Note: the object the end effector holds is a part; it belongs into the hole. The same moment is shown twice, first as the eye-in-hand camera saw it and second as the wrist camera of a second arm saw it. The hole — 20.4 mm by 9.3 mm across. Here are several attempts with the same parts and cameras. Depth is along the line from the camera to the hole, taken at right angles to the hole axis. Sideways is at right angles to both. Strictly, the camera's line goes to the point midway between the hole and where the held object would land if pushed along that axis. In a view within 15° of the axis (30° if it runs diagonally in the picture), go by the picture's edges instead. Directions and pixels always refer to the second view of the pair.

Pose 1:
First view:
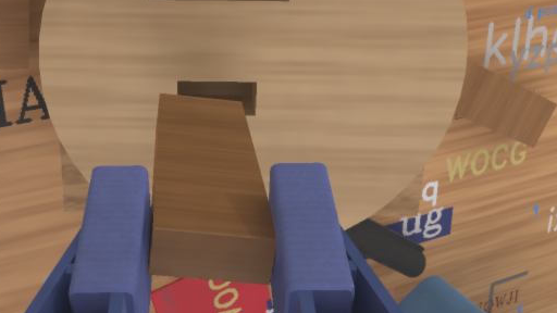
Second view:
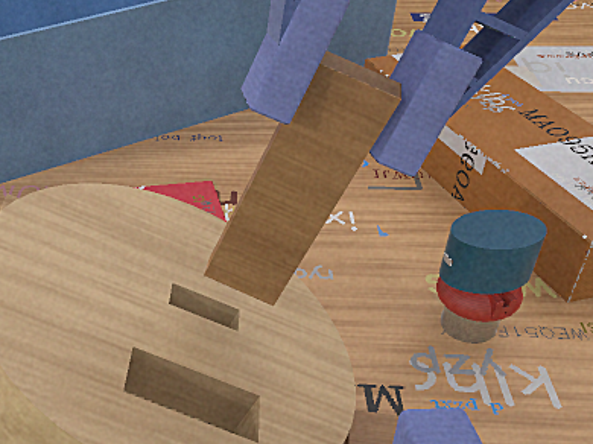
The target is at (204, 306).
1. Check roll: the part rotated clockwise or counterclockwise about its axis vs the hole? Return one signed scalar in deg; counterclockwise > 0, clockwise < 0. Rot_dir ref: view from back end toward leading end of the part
-7

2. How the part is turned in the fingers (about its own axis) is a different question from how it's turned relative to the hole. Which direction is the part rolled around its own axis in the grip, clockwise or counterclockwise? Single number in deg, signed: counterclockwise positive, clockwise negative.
-8

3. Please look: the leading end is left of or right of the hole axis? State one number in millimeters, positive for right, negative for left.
+5

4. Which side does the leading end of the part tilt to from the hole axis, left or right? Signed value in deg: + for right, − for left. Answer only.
+2

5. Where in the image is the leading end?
(240, 281)

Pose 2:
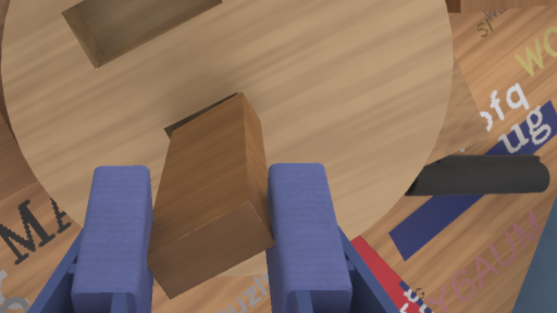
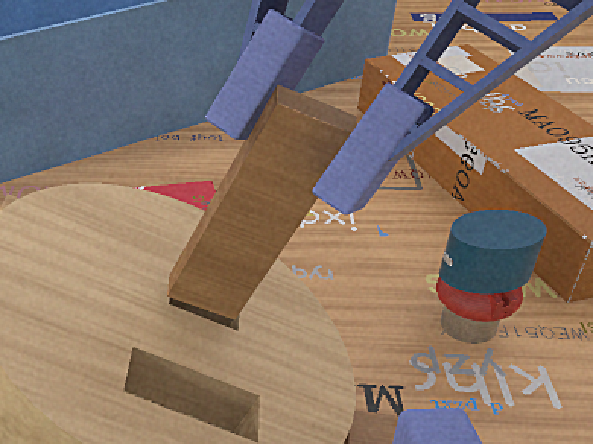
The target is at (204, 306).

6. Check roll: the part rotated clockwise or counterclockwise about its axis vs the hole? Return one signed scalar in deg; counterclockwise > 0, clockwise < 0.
+4

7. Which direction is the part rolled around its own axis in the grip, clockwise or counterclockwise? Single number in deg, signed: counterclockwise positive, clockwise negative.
+31

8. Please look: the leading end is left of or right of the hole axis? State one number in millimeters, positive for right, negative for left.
-2

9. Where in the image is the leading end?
(201, 297)

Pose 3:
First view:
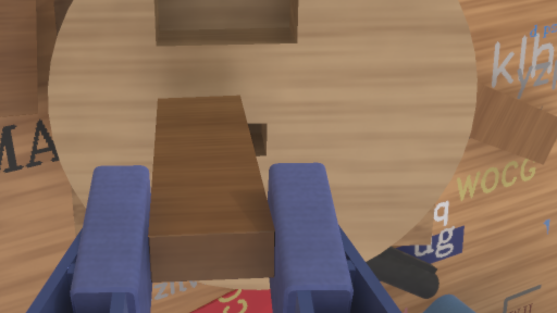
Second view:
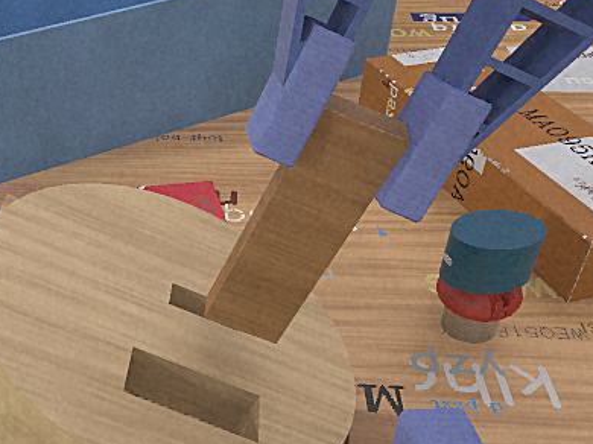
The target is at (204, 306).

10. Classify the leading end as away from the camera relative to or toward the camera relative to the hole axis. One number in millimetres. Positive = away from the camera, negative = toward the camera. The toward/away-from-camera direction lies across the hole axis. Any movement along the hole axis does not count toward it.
-9

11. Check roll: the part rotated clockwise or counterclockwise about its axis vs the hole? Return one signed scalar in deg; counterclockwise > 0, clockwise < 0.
+1

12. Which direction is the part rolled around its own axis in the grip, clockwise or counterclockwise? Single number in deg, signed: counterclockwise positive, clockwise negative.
+1

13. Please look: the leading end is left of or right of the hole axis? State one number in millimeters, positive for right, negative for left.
+10

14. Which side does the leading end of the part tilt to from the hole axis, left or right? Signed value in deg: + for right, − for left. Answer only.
+2

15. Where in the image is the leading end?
(240, 320)
